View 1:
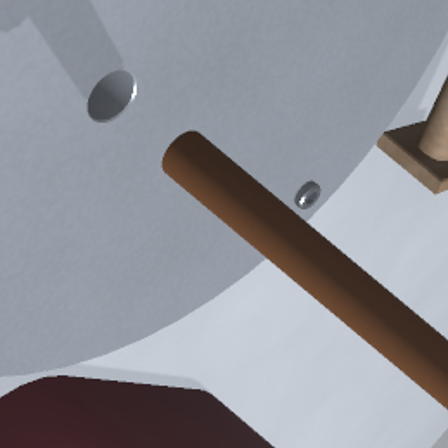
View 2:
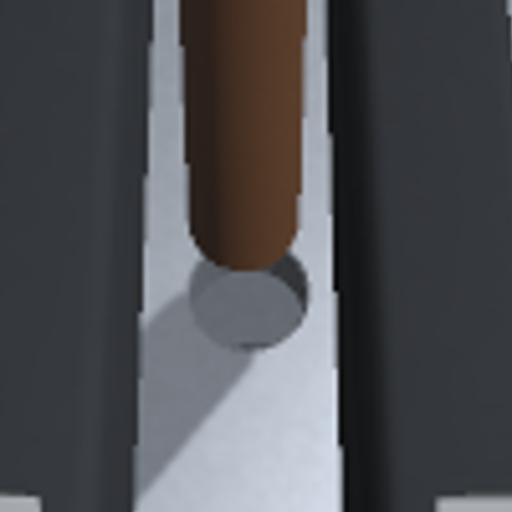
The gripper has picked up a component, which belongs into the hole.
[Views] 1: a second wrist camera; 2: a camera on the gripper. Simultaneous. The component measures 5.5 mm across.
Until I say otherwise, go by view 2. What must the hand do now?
It's lined up and straight, so slide it straight in.
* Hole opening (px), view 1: (112, 96)
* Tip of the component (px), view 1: (182, 153)
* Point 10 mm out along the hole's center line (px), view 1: (184, 156)
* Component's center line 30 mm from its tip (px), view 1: (401, 335)
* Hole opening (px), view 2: (248, 292)
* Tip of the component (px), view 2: (243, 218)
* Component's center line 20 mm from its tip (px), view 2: (242, 39)
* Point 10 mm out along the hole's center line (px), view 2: (248, 215)
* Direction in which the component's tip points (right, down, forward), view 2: [0.01, 0.58, 0.82]
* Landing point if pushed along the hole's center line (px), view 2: (243, 292)
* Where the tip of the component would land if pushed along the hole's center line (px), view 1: (113, 94)
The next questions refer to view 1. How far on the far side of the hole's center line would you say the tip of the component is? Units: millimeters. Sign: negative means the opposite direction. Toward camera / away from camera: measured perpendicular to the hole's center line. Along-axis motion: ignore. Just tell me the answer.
-0.1
